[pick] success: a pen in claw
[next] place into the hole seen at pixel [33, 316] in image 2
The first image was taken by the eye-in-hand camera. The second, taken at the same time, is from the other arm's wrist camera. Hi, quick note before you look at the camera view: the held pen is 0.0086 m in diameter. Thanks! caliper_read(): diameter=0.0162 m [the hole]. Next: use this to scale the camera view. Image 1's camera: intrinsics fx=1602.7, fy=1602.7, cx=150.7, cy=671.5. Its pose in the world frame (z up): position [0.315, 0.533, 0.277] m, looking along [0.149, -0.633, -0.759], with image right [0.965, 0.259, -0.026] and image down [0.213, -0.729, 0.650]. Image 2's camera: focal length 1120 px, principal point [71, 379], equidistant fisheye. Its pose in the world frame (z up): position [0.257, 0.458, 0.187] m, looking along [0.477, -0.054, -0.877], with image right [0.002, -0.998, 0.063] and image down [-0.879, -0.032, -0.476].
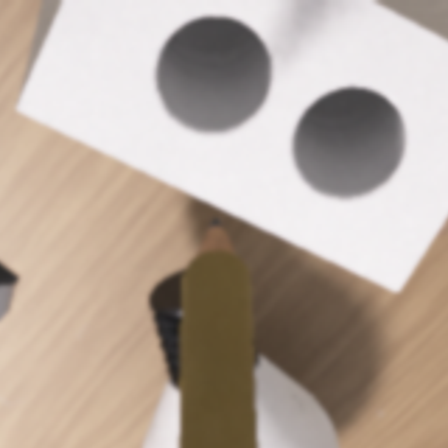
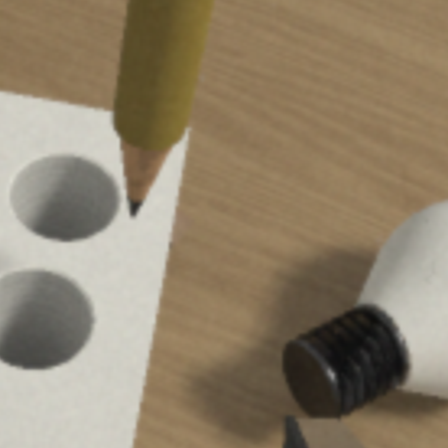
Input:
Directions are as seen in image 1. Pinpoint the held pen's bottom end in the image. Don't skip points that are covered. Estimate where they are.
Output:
[216, 220]

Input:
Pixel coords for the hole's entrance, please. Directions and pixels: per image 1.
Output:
[214, 75]

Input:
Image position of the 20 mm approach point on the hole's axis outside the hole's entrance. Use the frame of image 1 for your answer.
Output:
[214, 133]

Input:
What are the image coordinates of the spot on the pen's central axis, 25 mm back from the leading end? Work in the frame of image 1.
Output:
[216, 309]

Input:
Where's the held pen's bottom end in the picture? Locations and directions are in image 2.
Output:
[132, 214]

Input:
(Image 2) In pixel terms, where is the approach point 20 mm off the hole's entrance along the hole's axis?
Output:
[39, 230]

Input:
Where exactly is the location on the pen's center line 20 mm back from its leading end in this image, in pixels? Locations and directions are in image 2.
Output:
[152, 107]

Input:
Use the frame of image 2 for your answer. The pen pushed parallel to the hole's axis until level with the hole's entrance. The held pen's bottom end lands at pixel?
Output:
[118, 297]

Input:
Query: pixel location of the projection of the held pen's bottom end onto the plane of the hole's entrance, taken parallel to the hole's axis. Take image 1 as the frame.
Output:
[215, 162]

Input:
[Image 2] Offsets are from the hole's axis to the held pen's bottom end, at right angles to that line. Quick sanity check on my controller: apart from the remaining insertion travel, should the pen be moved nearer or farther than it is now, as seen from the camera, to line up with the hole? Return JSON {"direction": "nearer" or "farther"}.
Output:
{"direction": "nearer"}

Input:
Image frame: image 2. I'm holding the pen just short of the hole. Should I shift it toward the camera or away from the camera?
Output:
I should shift it toward the camera.
